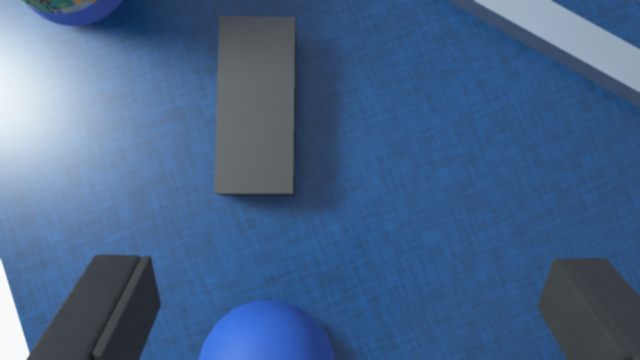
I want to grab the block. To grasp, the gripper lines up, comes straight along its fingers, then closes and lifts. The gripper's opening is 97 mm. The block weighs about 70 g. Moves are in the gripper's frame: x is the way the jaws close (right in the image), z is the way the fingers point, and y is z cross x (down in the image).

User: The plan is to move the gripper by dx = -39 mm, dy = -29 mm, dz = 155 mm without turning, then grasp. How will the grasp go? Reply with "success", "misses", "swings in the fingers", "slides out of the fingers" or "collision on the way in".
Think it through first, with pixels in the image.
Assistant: Open fingertips: (161, 28) and (351, 31)
Their height above the table: 19 mm
Way in: clear.
The fingers overlap it by 9 mm from their tips.
Width at the pads: 37 mm
Once gripped, the pads press on it head-on.
Weight: about 70 g
Center of mass: (258, 108)
The pads can hold that.
Answer: success

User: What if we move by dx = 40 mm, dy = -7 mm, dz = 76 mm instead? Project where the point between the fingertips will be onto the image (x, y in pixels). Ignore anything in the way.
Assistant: (443, 133)

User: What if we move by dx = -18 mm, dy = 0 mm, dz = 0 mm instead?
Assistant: (278, 281)

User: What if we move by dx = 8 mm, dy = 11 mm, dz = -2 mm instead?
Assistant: (381, 319)

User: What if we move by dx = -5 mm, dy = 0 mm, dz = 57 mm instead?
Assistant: (327, 172)
